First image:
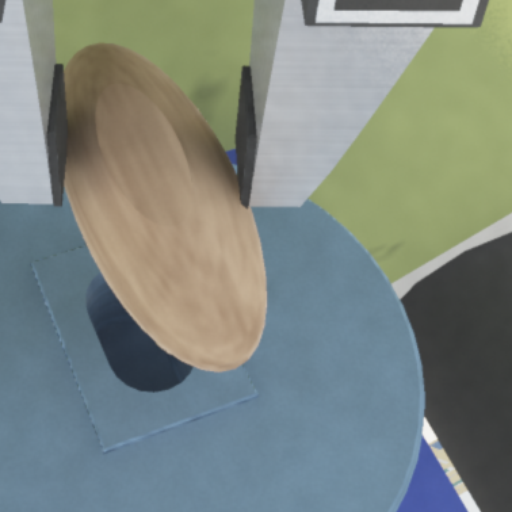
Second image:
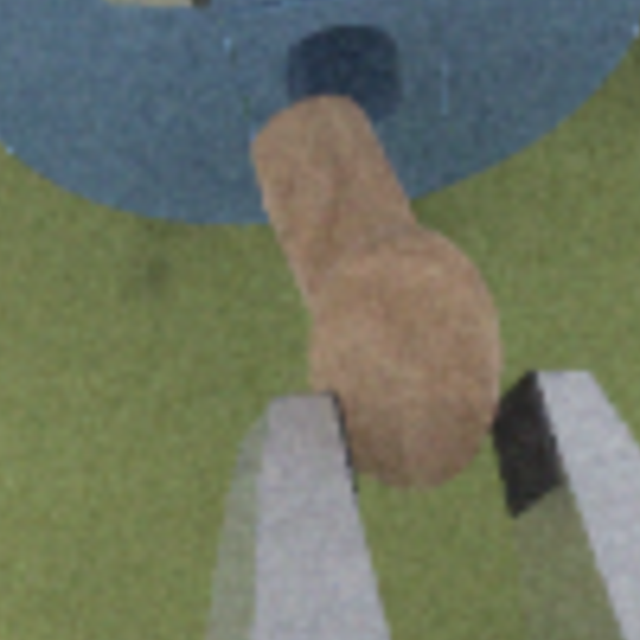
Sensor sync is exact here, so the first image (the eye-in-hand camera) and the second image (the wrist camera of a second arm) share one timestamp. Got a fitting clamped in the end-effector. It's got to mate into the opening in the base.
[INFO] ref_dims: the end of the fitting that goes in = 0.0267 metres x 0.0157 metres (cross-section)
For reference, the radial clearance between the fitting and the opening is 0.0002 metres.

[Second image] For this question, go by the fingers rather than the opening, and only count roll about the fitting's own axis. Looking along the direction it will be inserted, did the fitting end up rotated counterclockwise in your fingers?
Yes
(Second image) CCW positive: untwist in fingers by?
-22°
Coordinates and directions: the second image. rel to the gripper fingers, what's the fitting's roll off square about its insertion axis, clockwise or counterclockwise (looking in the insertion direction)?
counterclockwise
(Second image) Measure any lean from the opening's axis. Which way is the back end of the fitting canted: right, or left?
It's canted right.
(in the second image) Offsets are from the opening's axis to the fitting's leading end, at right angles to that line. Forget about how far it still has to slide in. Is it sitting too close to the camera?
Yes
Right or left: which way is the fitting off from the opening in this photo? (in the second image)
It's off to the left.
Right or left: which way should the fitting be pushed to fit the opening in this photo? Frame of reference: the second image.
It should be pushed to the right.
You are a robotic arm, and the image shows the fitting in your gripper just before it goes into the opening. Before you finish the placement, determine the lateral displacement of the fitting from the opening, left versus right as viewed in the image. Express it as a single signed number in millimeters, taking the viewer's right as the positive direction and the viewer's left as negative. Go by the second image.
-6.3 mm
